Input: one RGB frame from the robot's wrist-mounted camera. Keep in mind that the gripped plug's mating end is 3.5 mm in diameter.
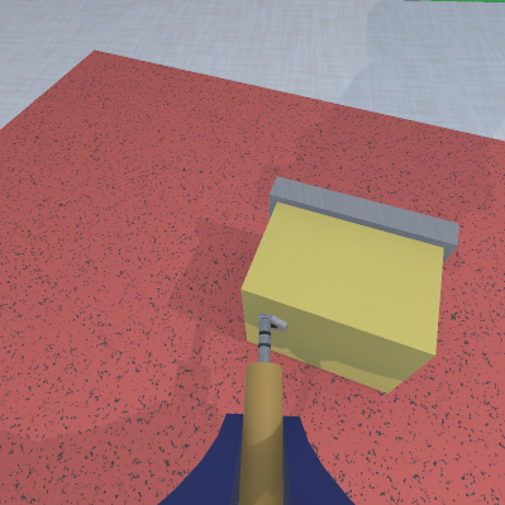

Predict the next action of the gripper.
Tilt the gripped plug's tail end 18° left and 5° away from the camera, pivoting on its tip. Shift the gripped plug 0.0024 m right and 0.0047 m away from the camera. Then push it straight in.
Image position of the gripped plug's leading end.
x=265, y=319
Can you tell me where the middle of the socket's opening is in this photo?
x=271, y=325
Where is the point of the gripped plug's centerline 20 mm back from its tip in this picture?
x=263, y=391
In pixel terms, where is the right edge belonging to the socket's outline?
x=277, y=327
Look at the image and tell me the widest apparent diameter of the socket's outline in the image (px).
14
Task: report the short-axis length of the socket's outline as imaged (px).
5
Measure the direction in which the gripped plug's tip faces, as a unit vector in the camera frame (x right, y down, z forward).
[0.04, -0.76, 0.65]
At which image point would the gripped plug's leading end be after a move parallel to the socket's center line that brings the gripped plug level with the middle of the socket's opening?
x=265, y=317
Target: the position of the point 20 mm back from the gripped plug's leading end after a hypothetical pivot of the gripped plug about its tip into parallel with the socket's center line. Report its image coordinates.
x=240, y=387
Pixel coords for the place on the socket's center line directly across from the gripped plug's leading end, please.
x=270, y=327
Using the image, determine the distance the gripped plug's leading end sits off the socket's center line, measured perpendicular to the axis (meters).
0.0053
